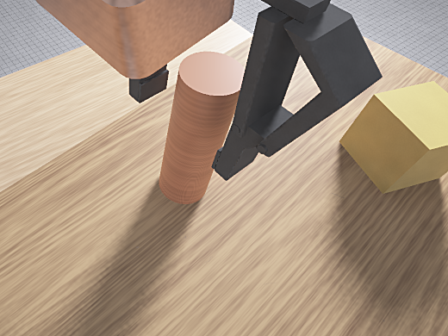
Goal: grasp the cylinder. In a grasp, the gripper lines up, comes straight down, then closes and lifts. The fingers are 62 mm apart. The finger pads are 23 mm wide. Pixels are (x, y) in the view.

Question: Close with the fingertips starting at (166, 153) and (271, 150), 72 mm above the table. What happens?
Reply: A finger catches its edge, and pushes it aside.
